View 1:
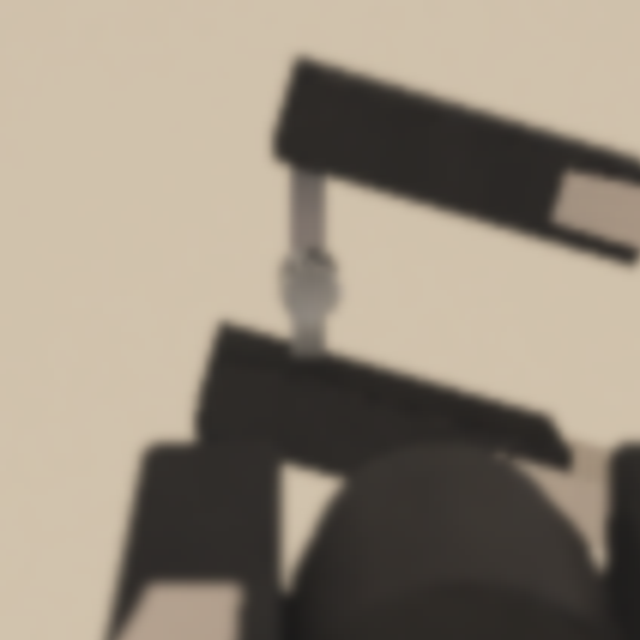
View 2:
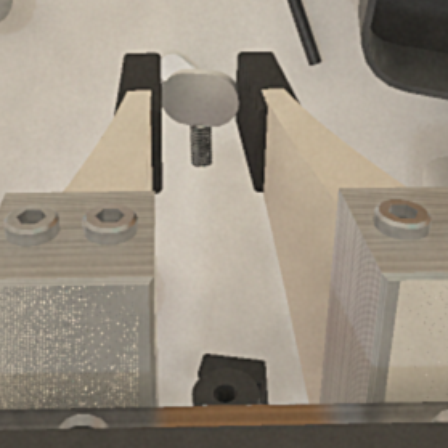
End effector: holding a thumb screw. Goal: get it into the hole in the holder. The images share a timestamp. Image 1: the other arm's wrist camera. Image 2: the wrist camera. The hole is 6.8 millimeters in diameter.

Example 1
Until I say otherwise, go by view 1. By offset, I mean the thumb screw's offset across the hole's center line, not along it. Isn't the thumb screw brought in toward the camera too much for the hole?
Yes
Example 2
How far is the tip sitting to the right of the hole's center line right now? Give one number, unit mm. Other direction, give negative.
-9
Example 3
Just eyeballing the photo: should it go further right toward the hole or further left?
It should go further right.
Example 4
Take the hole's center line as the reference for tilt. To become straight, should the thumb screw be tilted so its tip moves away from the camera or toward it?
It should be tilted so its tip moves away from the camera.
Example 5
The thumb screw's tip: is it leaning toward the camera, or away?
toward
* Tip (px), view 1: (310, 294)
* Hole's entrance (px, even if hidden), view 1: (438, 570)
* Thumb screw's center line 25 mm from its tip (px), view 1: (306, 251)
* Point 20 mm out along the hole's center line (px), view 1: (426, 483)
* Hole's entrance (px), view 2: (225, 393)
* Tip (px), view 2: (201, 163)
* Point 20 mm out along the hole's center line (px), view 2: (219, 337)
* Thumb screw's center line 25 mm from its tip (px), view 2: (199, 73)
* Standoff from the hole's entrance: 69 mm
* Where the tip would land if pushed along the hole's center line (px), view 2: (221, 368)
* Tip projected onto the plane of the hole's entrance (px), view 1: (311, 531)
